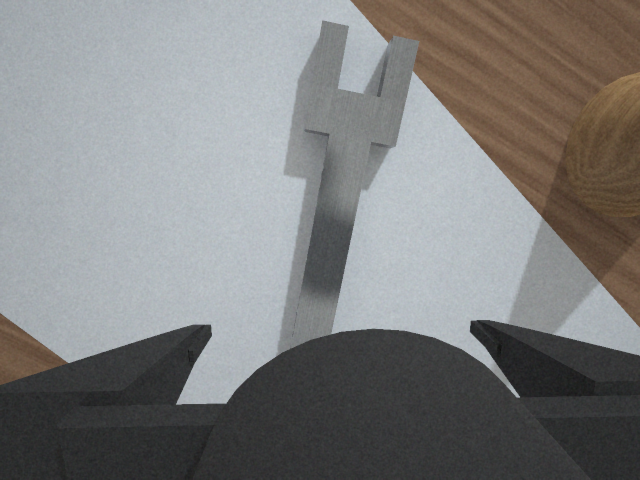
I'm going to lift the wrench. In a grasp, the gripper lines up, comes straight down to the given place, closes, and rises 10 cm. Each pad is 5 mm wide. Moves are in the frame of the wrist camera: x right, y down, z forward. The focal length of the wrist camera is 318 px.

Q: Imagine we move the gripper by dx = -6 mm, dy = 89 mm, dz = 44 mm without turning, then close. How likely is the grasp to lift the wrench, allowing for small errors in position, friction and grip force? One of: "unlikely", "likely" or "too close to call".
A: unlikely

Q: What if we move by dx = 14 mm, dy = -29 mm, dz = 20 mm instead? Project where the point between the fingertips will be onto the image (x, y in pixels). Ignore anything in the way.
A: (370, 250)

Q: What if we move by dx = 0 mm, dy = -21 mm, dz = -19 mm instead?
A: (345, 280)
